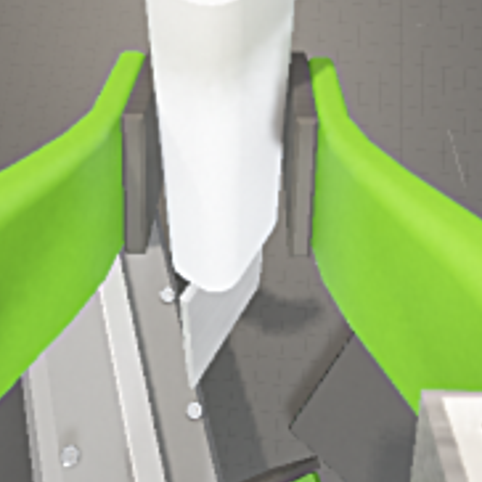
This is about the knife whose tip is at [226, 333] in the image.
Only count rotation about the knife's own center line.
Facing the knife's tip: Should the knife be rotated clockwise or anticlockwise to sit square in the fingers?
clockwise
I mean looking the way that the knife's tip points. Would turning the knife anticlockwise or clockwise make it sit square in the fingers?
anticlockwise
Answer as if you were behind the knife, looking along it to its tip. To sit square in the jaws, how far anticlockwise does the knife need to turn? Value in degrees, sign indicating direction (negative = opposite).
31
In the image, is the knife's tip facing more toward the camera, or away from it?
away
